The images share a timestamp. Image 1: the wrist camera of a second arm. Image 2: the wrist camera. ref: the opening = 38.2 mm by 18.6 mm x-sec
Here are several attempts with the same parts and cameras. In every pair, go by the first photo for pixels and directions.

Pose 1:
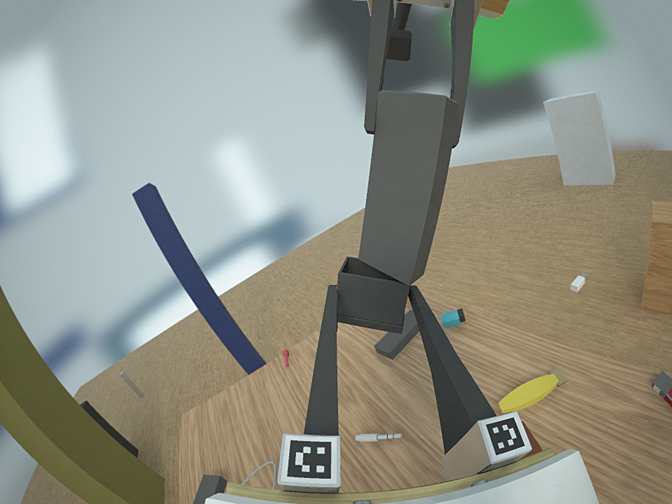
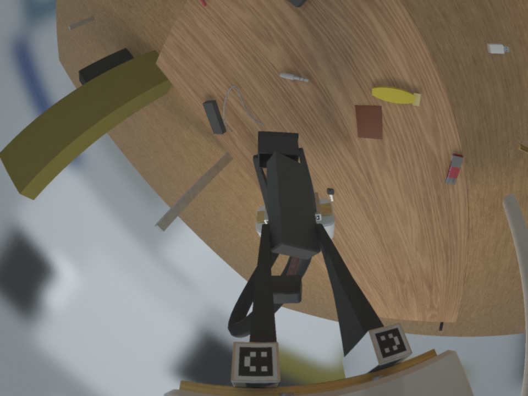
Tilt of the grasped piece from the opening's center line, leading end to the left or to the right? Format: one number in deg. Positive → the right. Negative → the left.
-3

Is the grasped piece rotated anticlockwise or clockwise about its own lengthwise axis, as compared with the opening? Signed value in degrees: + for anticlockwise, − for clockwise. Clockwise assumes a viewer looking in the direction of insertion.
-29
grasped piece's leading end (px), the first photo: (390, 268)

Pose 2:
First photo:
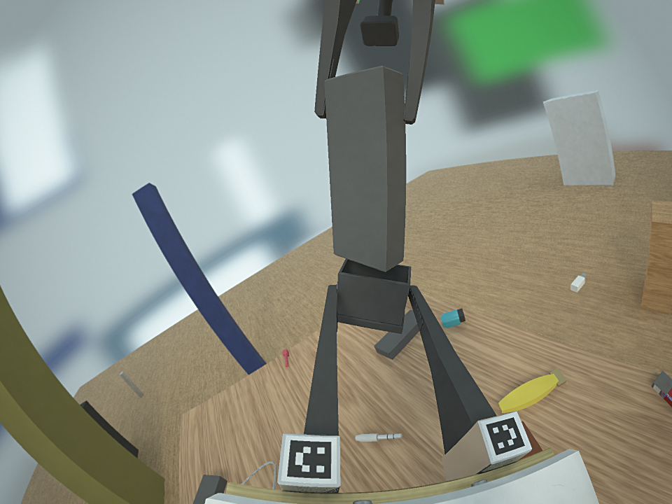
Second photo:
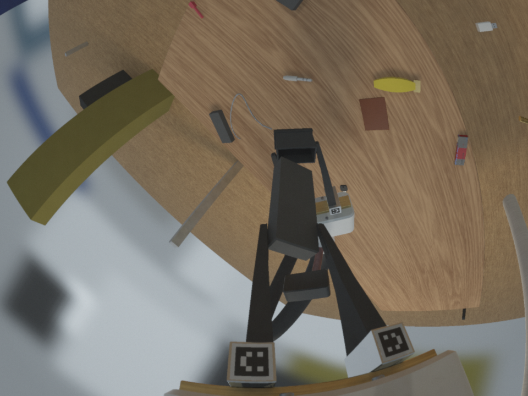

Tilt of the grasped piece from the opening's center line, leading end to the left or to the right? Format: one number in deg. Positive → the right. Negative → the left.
5

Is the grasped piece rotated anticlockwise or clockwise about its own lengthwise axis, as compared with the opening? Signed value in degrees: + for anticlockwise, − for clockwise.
-29
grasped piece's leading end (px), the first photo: (367, 258)

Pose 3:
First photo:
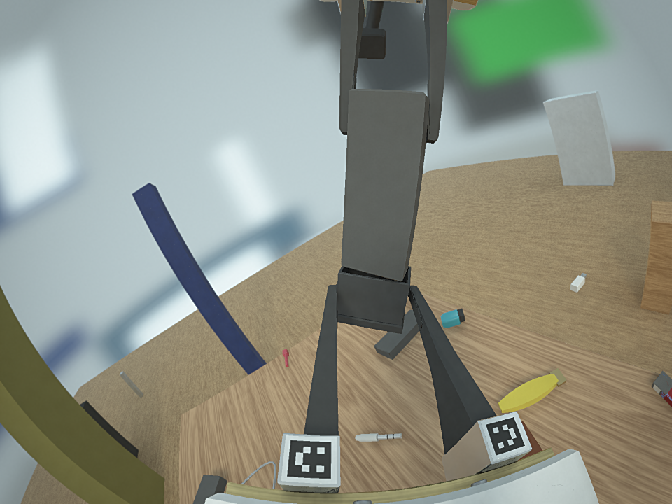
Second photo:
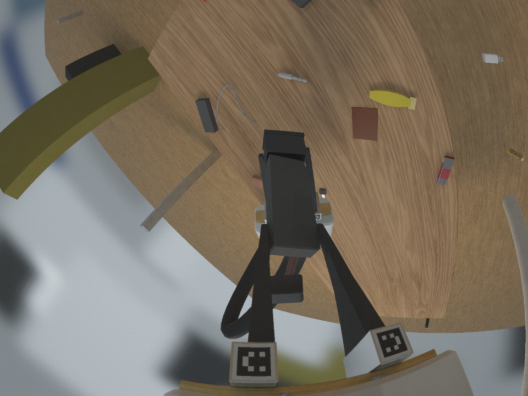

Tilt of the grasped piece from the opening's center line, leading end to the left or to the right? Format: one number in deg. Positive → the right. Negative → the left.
0

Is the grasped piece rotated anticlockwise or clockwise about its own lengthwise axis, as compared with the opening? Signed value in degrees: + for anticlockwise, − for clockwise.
-10
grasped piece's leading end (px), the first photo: (375, 268)

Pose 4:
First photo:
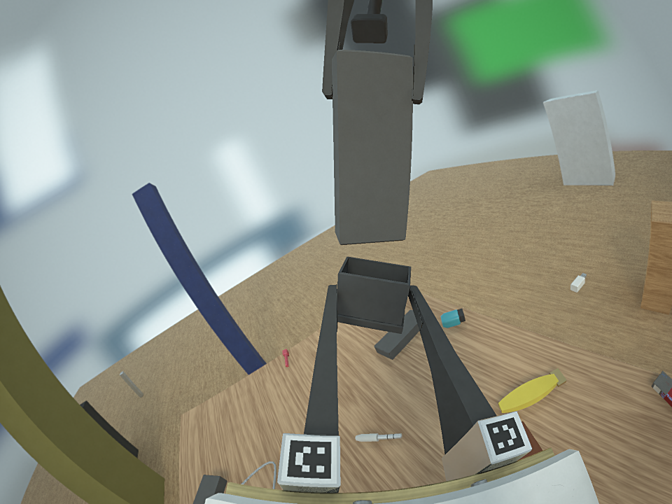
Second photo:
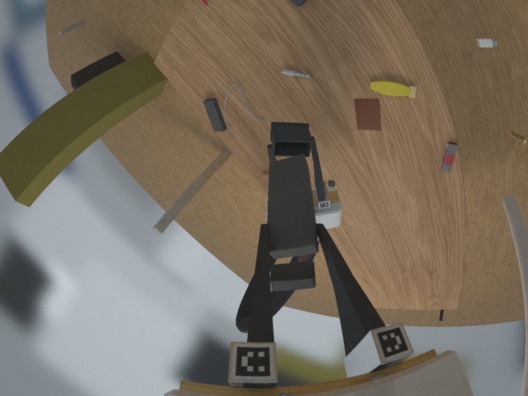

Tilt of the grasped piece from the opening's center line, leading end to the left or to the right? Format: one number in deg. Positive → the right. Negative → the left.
3

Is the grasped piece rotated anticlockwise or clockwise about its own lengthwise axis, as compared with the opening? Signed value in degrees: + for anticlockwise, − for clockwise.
24
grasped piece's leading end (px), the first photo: (369, 237)

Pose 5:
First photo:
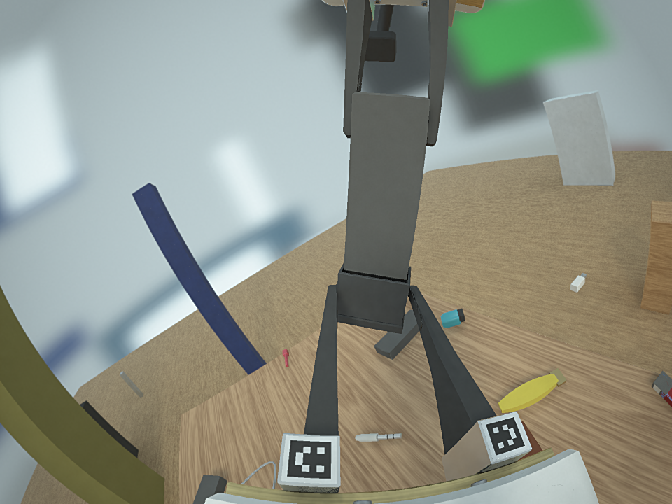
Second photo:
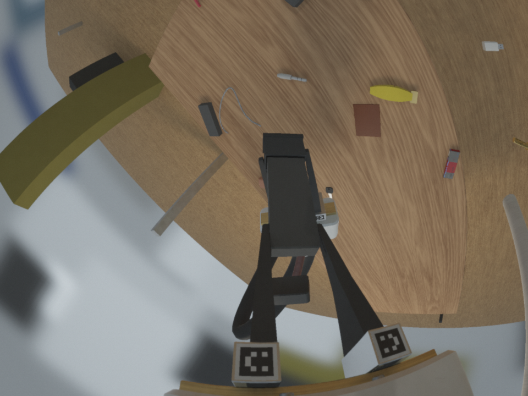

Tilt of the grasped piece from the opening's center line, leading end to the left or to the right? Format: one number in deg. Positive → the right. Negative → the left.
0

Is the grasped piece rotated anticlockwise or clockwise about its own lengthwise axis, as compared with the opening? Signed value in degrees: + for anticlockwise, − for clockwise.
0
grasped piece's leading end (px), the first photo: (376, 269)

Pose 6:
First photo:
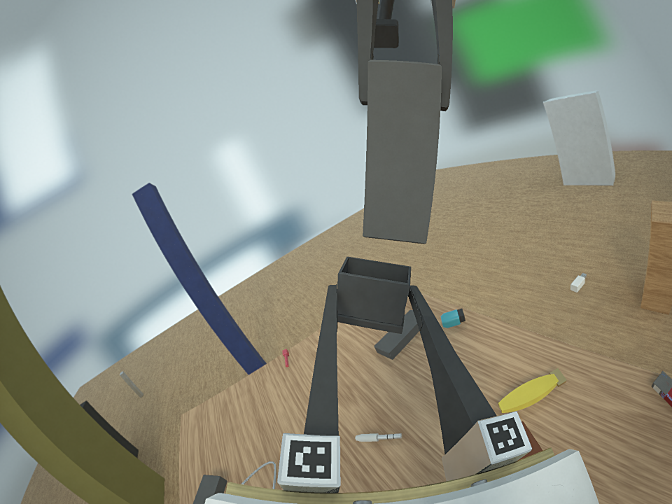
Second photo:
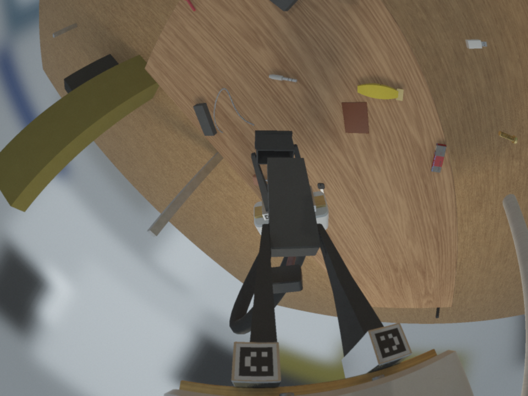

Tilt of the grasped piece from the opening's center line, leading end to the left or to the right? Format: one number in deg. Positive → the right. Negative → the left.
2

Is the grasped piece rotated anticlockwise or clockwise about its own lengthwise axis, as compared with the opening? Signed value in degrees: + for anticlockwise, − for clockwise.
2
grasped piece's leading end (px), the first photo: (394, 235)
